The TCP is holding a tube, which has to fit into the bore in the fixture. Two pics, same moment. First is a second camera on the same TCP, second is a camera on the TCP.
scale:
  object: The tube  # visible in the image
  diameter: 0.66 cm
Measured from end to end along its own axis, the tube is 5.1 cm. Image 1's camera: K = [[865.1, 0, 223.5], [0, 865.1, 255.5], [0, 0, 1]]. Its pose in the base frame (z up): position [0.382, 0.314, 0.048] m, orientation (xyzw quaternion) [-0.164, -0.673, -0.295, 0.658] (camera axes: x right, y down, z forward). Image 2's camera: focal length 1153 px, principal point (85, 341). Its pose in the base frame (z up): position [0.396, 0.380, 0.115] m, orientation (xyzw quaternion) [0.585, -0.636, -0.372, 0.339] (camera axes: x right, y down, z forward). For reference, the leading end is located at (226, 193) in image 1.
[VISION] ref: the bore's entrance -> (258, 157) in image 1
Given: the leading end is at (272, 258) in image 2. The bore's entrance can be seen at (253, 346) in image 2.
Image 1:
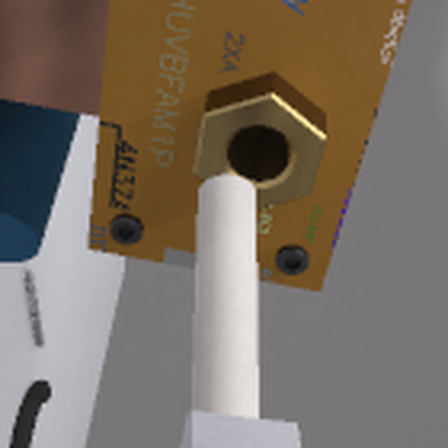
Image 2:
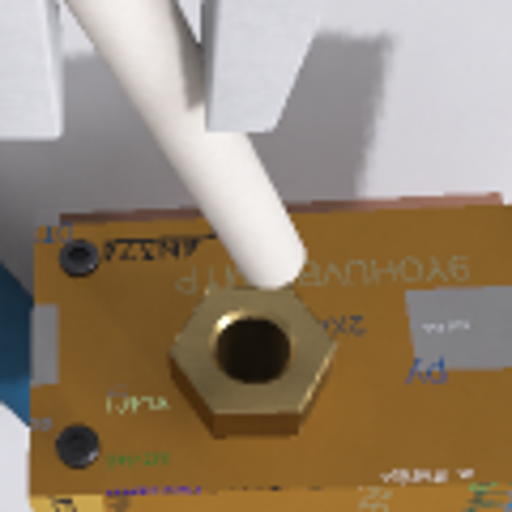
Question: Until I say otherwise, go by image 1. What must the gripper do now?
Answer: Swing the tube's back end 5° left and 18° to the near side, pivoting on its leading end. Move the tube 3.3 mm right and 1.9 mm to the far side. Then slide it straight in.
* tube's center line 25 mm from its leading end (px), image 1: (225, 392)
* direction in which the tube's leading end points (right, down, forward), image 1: [0.01, -0.83, 0.56]
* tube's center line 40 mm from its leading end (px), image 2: (135, 23)
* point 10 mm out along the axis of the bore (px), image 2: (257, 297)
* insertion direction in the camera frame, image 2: [0.09, 0.49, 0.87]
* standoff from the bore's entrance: 11.8 mm
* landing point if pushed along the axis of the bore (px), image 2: (266, 318)
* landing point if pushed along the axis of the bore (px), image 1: (234, 141)
